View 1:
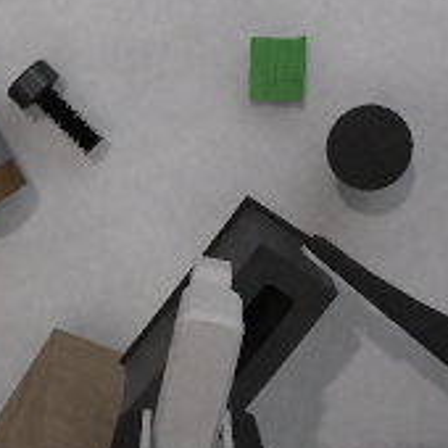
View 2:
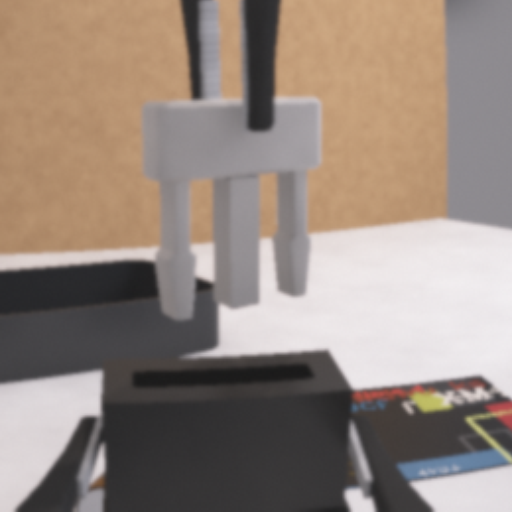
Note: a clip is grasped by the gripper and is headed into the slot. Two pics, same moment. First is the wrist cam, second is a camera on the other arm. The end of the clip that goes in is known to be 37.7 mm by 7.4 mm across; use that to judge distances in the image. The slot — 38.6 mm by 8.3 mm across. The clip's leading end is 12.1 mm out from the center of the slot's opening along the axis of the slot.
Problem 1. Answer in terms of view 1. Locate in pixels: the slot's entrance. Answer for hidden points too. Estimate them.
(228, 358)
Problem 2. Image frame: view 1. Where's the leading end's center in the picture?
(196, 335)
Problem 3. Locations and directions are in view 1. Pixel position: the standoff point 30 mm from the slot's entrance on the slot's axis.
(237, 421)
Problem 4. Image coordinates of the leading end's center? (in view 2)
(236, 303)
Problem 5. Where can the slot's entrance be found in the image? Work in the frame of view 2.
(223, 376)
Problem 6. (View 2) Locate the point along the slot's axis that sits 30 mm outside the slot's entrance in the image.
(223, 244)
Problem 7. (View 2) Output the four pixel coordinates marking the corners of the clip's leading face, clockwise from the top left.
(161, 311), (288, 288), (307, 295), (177, 320)
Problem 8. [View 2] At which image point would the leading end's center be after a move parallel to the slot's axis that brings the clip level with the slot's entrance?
(236, 352)
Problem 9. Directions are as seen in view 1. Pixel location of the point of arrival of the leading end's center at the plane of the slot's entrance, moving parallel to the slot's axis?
(195, 314)
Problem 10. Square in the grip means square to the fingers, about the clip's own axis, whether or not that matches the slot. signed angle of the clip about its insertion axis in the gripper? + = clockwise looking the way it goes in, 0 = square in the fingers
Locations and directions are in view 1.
+11°
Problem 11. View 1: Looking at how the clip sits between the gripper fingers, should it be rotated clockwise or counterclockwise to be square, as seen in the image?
Counterclockwise
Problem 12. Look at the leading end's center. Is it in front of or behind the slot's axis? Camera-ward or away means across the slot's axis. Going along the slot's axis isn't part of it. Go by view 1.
In front
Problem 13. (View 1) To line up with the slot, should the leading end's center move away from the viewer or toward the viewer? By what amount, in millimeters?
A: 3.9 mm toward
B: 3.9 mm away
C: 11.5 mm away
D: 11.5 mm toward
C
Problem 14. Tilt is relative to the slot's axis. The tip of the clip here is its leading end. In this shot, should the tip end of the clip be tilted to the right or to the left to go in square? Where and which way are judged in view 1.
It should be tilted to the left.
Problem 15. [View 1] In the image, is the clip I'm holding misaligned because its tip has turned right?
Yes
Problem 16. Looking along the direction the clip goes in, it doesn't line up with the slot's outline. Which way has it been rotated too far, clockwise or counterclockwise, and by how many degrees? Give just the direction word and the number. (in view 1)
counterclockwise 24
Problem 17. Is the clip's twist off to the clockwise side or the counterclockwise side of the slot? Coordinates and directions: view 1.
counterclockwise
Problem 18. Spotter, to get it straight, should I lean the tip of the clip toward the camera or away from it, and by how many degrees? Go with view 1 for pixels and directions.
Toward the camera, 3°
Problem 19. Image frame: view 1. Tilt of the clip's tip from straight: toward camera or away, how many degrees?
Away, 3°
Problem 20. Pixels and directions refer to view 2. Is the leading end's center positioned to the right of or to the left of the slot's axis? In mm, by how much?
Right, 2.9 mm
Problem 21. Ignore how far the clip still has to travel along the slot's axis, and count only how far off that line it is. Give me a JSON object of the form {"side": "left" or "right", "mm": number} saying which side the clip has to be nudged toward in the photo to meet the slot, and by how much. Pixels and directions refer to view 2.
{"side": "left", "mm": 2.9}
